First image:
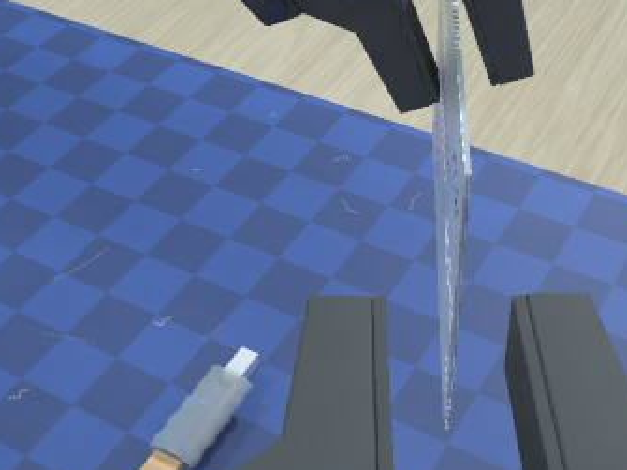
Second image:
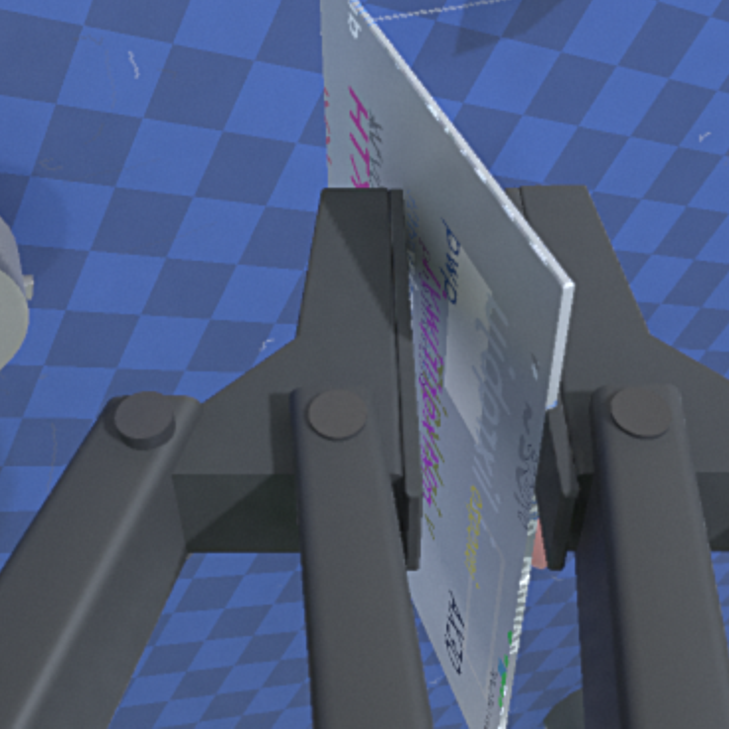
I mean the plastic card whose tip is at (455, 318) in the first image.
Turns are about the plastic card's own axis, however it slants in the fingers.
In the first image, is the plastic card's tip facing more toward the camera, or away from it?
toward
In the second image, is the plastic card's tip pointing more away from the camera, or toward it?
away
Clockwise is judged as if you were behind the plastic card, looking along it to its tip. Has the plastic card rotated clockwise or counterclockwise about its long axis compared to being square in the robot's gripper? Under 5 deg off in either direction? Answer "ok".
counterclockwise
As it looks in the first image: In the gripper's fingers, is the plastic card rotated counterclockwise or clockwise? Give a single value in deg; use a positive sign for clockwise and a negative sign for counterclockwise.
20
